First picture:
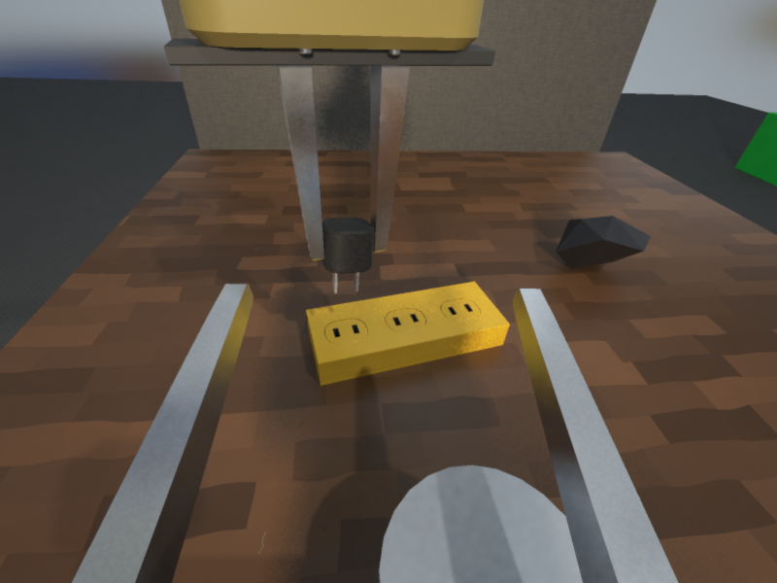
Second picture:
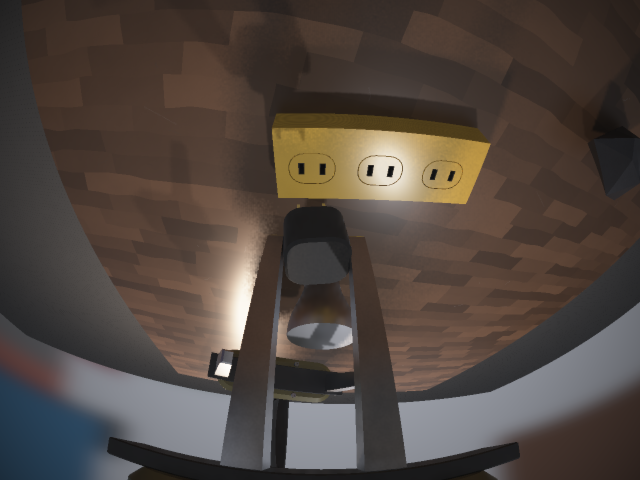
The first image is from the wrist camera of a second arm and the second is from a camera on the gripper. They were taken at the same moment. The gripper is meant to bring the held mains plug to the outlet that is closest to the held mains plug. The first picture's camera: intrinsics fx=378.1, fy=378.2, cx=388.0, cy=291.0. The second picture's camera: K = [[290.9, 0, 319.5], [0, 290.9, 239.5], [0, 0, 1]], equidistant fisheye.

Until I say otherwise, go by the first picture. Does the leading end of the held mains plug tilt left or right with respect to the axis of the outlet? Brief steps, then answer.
Leading end at [345, 290]
30 mm back along its center line: [347, 242]
If it were straight, that would be at [343, 247]
The difference has a component of 3.6 px right
At about 1.82 px/mm, that's 3.6 / 1.82 = 2.0 mm
Its rear end leans asin(2.0 / 30) = 4° that way, so its leading end points left
Final answer: left
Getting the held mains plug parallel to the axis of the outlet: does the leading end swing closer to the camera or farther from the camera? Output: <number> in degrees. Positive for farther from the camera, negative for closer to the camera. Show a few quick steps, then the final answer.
Leading end at [345, 290]
30 mm back along its center line: [347, 242]
If it were straight, that would be at [343, 247]
The difference has a component of 4.9 px farther from the camera
At about 0.94 px/mm, that's 4.9 / 0.94 = 5.2 mm
Its rear end leans asin(5.2 / 30) = 10° that way, so its leading end points closer to the camera
Final answer: 10
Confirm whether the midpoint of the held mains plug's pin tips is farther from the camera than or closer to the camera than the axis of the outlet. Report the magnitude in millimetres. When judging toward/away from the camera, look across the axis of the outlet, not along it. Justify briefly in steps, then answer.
The first picture: leading end at [345, 290], outlet at [346, 330]
The second picture: leading end at [310, 208], outlet at [311, 169]
Let g be the gap along the axis, d the offset away from the first picture's camera, and s the offset to the right in the first picture
s ≈ 0.4 mm
In the first picture it looks 24.0 mm out along the axis: 0.72 g + 0.69 d = 24.0
In the second picture it looks 20.3 mm out along the axis: 0.57 g - 0.81 d + 0.13 s = 20.3
Solving: g = 34.2 mm, d = -0.9 mm
Final answer: closer, 0.9 mm
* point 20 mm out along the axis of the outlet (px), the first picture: [345, 307]
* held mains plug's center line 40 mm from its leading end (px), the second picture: [318, 263]
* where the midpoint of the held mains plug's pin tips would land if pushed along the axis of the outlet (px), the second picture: [312, 170]
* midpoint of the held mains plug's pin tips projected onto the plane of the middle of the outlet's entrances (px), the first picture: [346, 331]
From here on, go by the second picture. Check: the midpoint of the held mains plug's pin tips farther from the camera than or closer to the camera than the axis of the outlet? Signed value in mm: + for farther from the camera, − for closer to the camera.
1.0
